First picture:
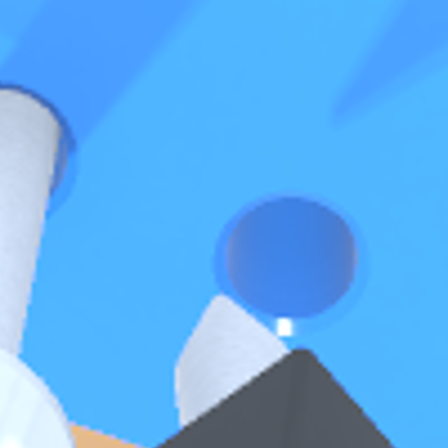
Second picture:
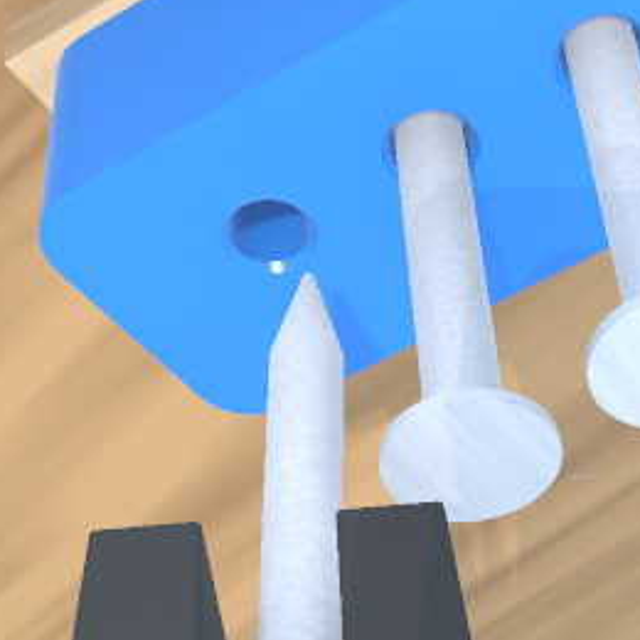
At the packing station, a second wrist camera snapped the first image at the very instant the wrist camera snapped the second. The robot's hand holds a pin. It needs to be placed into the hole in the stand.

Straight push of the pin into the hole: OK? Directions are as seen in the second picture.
No. Swing the pin's back end 2.9° right and 5.2° to the near side, pivoting on its tip. Shift the pin 3 mm left and 2 mm to the far side. Then guide it straight in.
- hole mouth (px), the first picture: [291, 264]
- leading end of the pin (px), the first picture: [220, 302]
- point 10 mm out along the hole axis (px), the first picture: [290, 356]
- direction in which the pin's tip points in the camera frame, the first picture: [-0.08, -0.54, 0.84]
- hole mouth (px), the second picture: [269, 236]
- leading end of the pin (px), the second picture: [308, 276]
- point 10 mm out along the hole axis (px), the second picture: [271, 325]
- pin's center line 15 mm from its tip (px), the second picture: [304, 438]
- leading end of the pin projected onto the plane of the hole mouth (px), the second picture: [305, 216]
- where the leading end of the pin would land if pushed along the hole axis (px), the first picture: [224, 240]
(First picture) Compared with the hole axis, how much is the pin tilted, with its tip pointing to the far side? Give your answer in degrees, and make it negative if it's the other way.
0.7
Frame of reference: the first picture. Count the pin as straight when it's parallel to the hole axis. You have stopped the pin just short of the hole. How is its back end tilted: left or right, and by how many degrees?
Right, 5.9°
